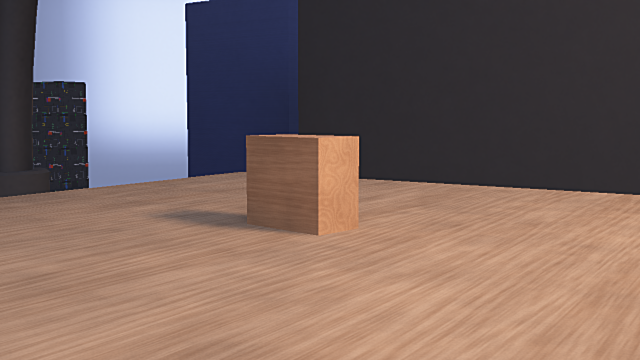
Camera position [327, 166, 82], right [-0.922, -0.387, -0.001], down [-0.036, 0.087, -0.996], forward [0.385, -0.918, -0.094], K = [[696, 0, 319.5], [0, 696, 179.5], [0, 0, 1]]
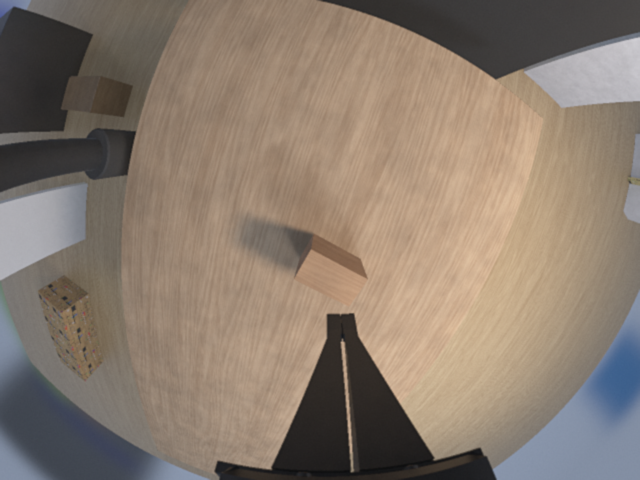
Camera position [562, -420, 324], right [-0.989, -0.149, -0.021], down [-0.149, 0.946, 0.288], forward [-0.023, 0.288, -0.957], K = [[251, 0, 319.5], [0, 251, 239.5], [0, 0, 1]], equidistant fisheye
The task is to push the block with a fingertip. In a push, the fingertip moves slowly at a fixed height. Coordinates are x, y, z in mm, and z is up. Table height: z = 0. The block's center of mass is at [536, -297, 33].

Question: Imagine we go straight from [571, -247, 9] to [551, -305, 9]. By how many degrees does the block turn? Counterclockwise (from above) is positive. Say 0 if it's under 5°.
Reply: -28
